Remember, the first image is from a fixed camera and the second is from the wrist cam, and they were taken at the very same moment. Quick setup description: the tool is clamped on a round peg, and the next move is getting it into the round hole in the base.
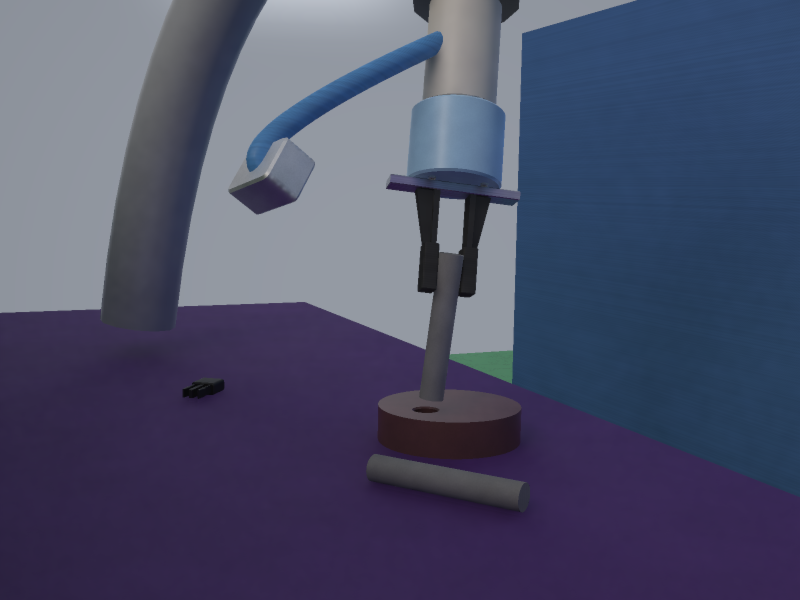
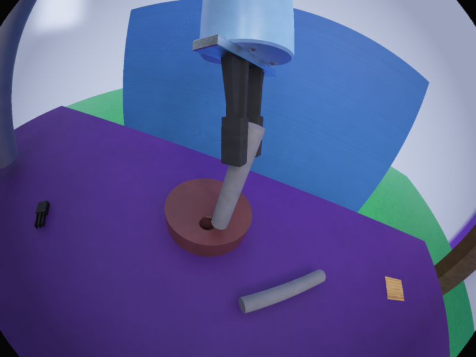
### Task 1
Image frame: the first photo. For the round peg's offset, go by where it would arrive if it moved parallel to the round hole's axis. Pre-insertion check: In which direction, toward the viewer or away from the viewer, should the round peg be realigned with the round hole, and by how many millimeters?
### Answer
Away from the viewer, 12.0 mm
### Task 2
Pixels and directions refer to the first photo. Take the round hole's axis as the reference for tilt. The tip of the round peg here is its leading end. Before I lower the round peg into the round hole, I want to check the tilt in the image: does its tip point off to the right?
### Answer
No
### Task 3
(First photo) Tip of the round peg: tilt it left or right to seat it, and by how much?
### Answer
Right by 7°
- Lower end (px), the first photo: [431, 398]
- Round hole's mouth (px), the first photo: [425, 409]
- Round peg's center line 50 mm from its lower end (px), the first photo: [442, 321]
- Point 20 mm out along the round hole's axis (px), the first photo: [426, 379]
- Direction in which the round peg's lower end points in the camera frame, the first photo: [-0.13, 0.98, 0.12]
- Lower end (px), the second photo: [219, 223]
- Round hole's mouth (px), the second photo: [207, 222]
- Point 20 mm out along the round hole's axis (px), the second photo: [209, 209]
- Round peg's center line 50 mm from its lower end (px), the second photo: [234, 179]
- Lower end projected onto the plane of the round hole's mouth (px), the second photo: [218, 229]
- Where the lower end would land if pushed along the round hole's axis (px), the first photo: [430, 414]
